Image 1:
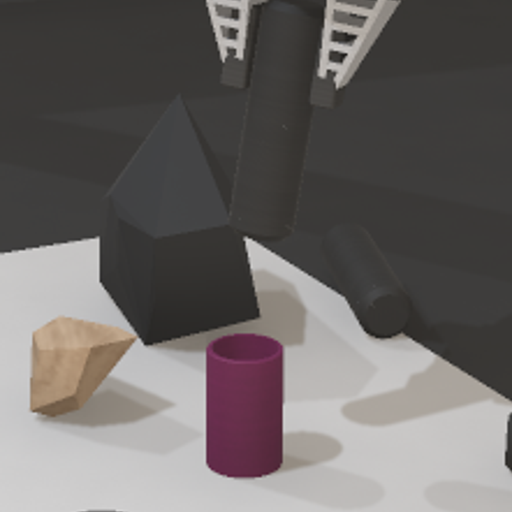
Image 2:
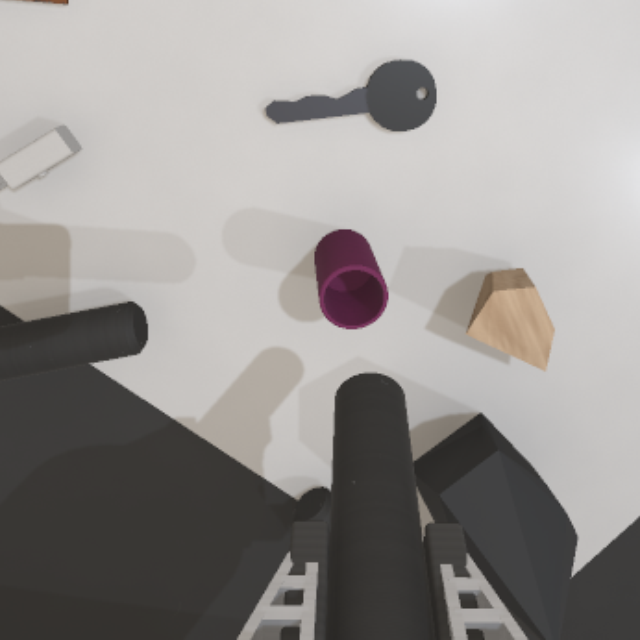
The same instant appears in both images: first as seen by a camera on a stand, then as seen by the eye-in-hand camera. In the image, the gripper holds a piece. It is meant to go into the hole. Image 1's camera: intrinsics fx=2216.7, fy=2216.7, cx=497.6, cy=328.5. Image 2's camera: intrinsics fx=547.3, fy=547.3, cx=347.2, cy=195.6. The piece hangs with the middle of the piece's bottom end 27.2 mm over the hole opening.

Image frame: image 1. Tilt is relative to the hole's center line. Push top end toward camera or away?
toward
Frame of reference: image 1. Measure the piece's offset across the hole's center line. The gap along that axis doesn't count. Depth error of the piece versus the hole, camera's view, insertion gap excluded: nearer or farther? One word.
farther
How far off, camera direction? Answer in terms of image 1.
13.2 mm too far from the camera.
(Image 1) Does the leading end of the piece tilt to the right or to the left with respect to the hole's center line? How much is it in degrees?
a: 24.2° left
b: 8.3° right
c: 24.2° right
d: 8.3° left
d
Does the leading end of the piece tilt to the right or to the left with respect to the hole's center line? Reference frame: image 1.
Left
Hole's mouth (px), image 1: (245, 347)
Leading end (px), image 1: (259, 234)
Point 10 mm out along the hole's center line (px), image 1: (245, 312)
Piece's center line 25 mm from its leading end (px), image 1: (274, 143)
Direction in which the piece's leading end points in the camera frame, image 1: [-0.19, 0.95, 0.26]
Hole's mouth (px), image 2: (354, 298)
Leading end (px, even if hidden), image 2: (369, 395)
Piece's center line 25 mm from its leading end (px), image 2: (373, 481)
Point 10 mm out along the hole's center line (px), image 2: (358, 314)
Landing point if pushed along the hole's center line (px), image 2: (356, 339)
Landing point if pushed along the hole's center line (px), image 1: (258, 328)
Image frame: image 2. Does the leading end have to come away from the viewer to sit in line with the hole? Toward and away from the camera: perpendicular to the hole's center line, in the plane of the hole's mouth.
No
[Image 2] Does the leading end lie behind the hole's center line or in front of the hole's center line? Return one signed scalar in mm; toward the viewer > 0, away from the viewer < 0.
-13.5
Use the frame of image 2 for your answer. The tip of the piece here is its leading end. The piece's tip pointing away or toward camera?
toward
